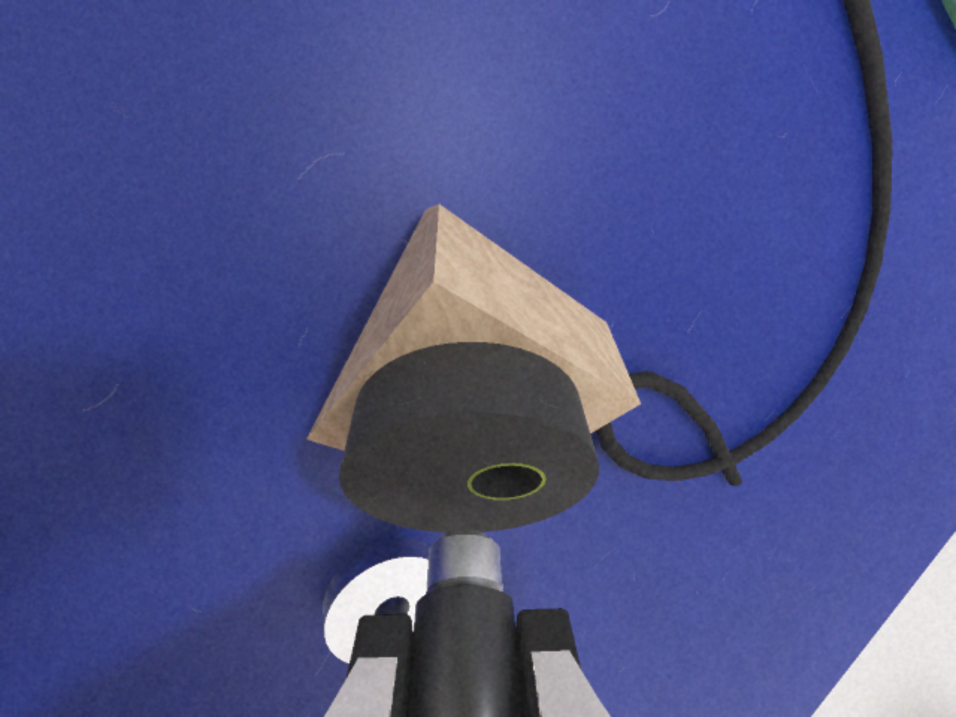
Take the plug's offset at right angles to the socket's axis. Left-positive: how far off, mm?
11.2 mm

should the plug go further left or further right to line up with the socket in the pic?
further right

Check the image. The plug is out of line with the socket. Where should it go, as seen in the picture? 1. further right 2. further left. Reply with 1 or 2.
1

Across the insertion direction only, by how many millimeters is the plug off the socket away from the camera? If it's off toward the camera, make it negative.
+9.6 mm

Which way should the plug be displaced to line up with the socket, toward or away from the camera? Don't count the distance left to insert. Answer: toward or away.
toward

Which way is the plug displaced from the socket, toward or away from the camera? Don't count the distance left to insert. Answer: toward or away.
away

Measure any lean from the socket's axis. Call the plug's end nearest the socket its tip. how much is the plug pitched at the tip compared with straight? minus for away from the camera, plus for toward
-8°

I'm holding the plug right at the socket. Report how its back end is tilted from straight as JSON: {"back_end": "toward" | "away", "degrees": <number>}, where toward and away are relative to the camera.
{"back_end": "toward", "degrees": 8}

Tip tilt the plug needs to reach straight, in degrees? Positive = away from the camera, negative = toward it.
-8°
